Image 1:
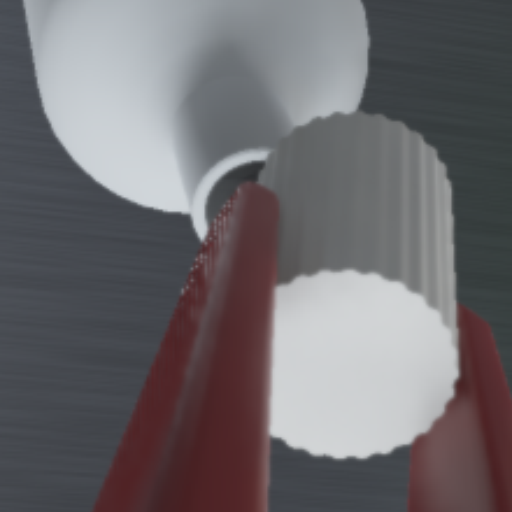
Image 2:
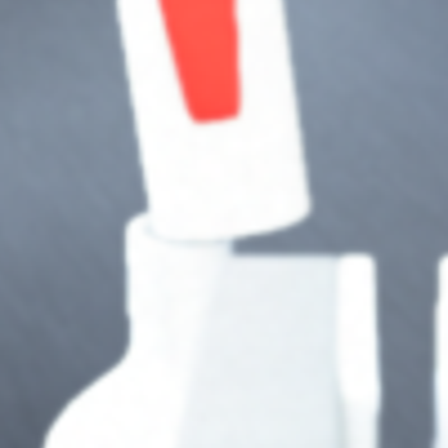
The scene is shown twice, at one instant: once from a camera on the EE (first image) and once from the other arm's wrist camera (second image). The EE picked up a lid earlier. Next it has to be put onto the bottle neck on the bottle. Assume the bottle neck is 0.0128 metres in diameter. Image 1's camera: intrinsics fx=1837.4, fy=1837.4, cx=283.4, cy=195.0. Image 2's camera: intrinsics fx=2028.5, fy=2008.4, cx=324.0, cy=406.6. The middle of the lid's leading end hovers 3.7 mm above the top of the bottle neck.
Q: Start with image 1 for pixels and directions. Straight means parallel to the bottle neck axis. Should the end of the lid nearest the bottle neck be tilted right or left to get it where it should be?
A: left
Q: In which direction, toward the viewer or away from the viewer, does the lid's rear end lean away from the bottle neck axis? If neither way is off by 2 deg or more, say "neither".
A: toward
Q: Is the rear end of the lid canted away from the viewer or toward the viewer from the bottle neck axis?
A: toward
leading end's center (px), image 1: (353, 198)
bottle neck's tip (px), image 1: (257, 207)
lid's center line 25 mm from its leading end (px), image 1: (345, 343)
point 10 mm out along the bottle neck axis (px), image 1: (276, 261)
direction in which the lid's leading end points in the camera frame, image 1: [0.06, -0.48, 0.87]
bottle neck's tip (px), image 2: (180, 229)
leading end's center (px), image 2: (232, 219)
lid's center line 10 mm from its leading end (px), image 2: (220, 139)
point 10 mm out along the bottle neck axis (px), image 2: (178, 155)
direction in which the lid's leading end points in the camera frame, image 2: [0.13, 0.95, 0.28]
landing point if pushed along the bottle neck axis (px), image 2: (233, 247)
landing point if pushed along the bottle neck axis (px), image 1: (345, 179)
